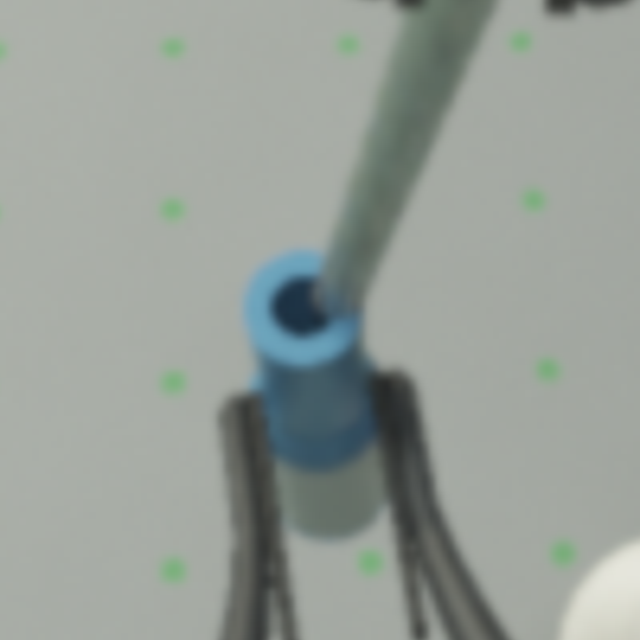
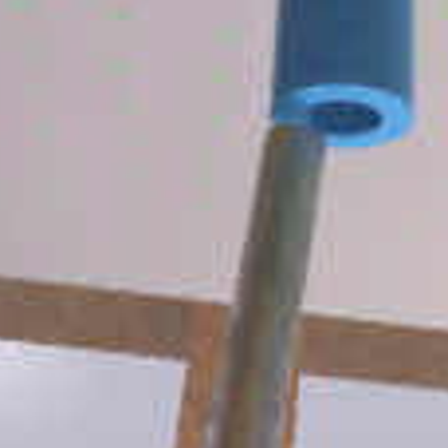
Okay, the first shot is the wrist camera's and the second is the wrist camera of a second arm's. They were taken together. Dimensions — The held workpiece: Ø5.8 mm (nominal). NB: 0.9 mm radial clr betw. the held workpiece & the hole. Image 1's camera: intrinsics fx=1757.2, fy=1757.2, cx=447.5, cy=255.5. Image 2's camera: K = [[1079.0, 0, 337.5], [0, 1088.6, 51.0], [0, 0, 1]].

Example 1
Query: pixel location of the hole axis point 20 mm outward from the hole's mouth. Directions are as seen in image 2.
(335, 334)

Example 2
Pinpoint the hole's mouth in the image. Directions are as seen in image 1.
(303, 306)

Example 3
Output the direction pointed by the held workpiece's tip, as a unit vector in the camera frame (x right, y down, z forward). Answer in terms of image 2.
[0.13, -0.80, 0.59]

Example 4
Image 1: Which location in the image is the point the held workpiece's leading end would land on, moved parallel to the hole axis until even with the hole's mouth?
(339, 301)

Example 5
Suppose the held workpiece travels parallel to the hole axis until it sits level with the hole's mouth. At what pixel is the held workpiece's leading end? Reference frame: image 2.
(297, 116)

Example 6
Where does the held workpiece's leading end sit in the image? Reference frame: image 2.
(296, 139)

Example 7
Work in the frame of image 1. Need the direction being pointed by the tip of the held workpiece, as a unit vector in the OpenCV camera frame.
[-0.15, 0.26, 0.95]

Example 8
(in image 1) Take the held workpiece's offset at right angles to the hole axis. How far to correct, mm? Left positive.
4 mm

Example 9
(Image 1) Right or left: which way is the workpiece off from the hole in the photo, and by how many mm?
Right, 4 mm

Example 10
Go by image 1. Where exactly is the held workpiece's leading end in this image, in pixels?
(339, 294)

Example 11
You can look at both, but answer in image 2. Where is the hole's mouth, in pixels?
(342, 118)

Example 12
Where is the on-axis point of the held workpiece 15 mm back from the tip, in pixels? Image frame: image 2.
(269, 291)

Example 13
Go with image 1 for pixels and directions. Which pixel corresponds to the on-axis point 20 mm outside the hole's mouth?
(293, 240)

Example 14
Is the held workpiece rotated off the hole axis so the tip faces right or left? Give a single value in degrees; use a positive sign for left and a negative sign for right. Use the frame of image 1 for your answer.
6

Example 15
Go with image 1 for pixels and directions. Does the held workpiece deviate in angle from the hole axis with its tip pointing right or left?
Left

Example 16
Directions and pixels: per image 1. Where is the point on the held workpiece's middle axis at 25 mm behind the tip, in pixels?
(362, 232)

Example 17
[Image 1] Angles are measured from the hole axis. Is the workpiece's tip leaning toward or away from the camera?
It's leaning away from the camera.

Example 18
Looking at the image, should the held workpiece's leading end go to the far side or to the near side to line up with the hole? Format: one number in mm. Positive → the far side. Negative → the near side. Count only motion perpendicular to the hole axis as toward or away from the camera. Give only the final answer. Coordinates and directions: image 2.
0
